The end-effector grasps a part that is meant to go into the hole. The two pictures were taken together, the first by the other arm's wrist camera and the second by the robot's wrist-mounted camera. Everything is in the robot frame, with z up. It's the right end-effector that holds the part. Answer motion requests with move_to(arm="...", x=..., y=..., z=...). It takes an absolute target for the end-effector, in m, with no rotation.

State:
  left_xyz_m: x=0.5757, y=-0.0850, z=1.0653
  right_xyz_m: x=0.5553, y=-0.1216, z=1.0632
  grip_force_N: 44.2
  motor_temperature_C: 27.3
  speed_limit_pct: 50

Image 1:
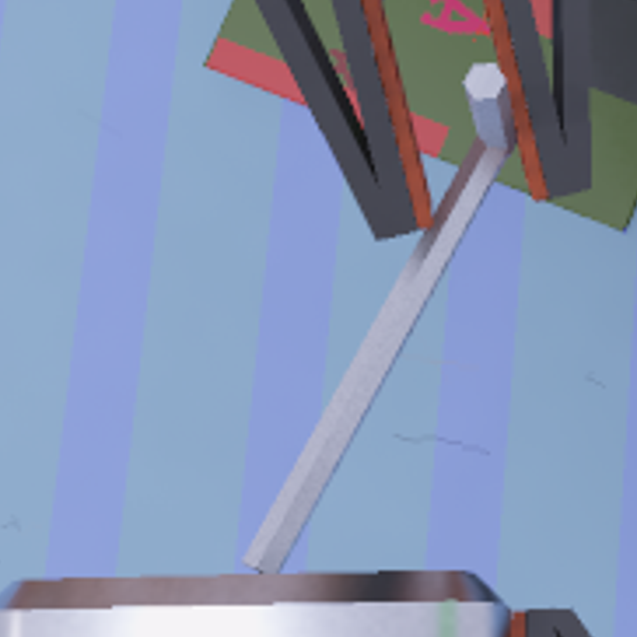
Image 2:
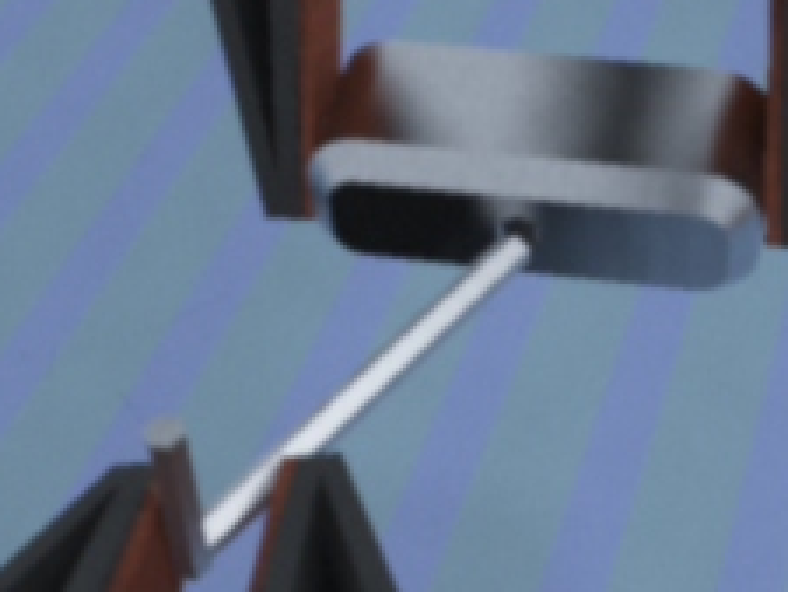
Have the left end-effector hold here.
move_to(arm="left", x=0.5757, y=-0.0850, z=1.0653)
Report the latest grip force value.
44.2 N
